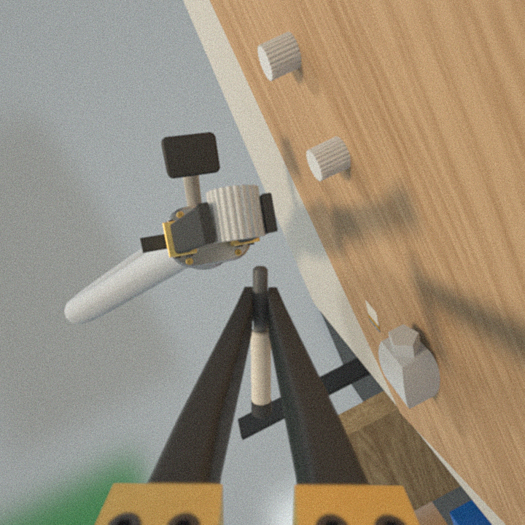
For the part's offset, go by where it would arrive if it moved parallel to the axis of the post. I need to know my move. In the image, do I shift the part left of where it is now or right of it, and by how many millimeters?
Right of it, 8 mm

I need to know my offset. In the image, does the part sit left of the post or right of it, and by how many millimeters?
Left of it, 8 mm

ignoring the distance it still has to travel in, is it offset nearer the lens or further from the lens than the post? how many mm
nearer the lens, 9 mm

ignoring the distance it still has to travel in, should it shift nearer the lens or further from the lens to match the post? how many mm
further from the lens, 9 mm

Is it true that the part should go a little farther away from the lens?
Yes

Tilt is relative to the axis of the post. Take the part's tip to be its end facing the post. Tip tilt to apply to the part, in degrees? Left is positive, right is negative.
+8°

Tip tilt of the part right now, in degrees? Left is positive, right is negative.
-8°

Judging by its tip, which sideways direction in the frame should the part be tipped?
Left

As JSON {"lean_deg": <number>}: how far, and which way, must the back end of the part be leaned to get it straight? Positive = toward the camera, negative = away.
{"lean_deg": 7}

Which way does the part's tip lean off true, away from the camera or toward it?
Toward

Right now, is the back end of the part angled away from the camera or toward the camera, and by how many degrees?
Away from the camera, 7 degrees
